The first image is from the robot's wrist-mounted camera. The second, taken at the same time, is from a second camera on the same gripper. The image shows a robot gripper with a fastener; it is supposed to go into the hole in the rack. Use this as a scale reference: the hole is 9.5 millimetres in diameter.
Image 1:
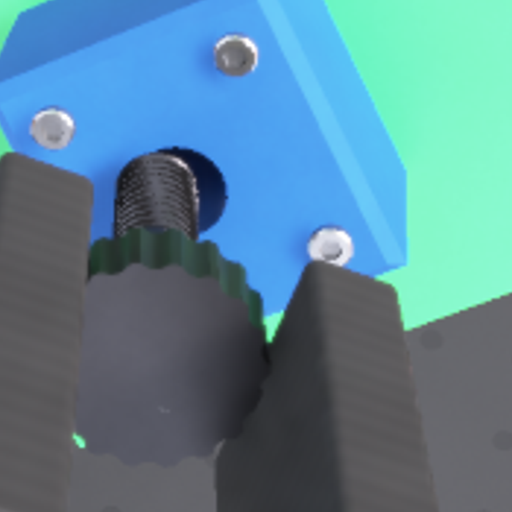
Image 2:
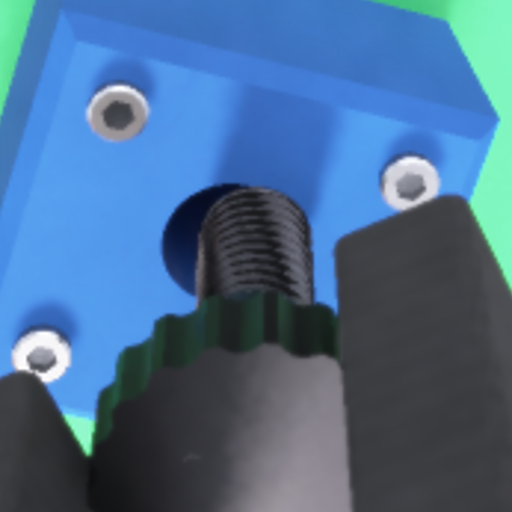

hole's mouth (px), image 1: (178, 192)
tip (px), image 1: (156, 187)
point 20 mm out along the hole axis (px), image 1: (153, 303)
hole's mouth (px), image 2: (228, 244)
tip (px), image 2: (255, 233)
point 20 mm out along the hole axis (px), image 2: (257, 398)
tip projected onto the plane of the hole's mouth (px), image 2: (255, 229)
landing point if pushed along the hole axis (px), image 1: (157, 184)
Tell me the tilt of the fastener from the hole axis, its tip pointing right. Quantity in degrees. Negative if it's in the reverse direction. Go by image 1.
-6
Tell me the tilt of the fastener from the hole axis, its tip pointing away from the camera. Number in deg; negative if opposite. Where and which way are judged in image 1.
-1
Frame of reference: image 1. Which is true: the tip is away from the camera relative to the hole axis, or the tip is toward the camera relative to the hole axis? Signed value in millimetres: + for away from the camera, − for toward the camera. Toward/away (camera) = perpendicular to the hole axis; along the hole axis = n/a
-0.2
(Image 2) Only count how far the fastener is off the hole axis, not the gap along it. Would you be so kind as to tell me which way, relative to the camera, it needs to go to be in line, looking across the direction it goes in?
Away from the camera
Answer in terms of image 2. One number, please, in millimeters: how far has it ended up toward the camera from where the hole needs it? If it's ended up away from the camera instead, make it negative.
+0.7 mm
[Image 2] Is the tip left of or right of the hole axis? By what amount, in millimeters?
2.1 mm right
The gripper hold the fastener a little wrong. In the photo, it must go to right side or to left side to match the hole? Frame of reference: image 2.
Left side
